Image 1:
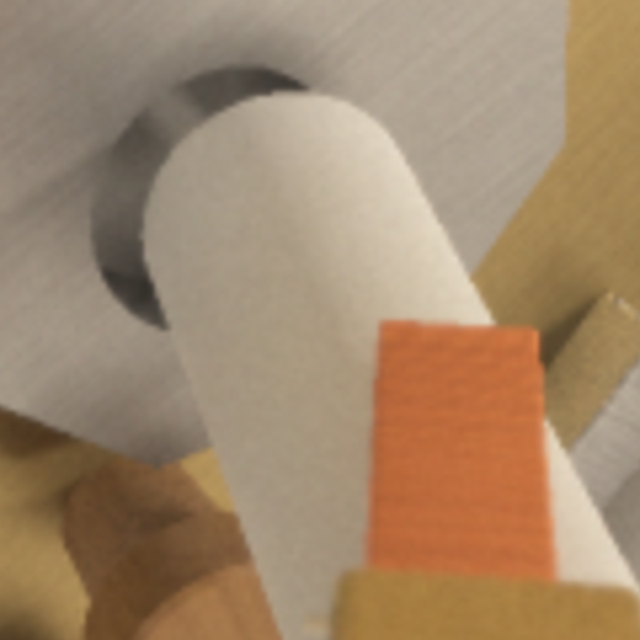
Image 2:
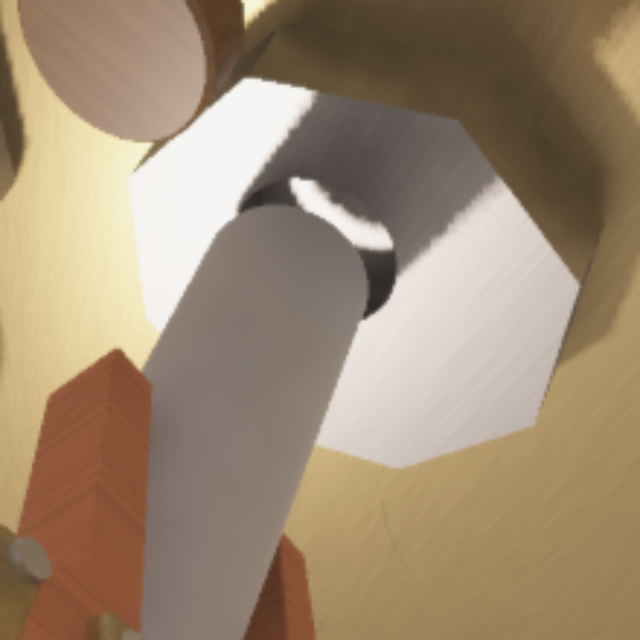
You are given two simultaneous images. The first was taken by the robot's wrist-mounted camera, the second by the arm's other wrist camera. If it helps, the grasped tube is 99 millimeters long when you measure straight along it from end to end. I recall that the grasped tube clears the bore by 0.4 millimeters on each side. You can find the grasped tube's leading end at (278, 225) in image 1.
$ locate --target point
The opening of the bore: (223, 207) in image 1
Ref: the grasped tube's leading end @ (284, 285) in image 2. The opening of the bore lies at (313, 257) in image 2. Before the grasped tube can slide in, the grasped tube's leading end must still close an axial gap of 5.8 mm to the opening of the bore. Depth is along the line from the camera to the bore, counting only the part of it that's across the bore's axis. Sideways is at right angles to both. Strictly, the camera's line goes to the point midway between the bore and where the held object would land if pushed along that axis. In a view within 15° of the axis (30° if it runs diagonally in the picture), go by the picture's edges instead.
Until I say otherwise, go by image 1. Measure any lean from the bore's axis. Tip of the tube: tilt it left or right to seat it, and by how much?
Left by 11°
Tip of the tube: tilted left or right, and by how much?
Right by 11°
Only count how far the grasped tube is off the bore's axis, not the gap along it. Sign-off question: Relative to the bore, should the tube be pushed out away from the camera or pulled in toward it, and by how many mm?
In toward the camera, 2.5 mm
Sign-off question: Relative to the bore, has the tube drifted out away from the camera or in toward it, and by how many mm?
Out away from the camera, 2.5 mm
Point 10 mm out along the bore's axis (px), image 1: (261, 251)
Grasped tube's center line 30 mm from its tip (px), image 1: (353, 390)
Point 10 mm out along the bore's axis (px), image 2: (292, 294)
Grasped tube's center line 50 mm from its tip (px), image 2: (201, 467)
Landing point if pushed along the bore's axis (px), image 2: (296, 263)
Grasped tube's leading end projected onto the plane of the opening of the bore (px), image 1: (256, 200)
